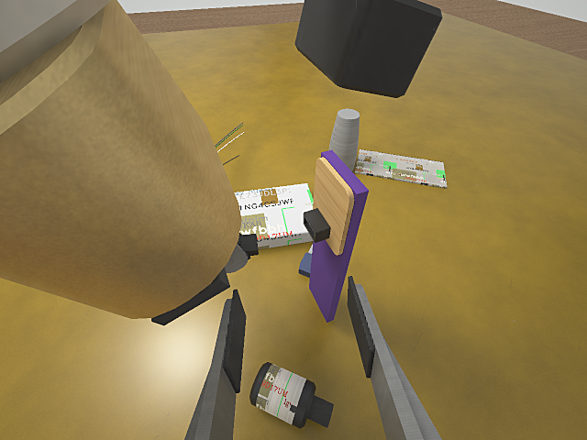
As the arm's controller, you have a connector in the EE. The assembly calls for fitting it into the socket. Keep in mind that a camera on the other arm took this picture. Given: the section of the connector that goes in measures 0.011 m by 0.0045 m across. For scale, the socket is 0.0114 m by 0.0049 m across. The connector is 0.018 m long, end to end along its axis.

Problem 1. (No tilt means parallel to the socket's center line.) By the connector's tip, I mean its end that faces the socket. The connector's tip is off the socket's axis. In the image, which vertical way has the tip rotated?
Down
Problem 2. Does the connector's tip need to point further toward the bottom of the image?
No
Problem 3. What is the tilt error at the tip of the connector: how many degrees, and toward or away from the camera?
6° toward the camera
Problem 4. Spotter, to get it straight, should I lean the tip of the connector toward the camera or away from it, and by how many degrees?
Away from the camera, 6°
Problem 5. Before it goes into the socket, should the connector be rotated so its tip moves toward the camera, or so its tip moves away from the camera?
It should be rotated so its tip moves away from the camera.
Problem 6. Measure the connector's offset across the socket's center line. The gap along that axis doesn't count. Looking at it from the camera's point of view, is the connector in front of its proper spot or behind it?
behind
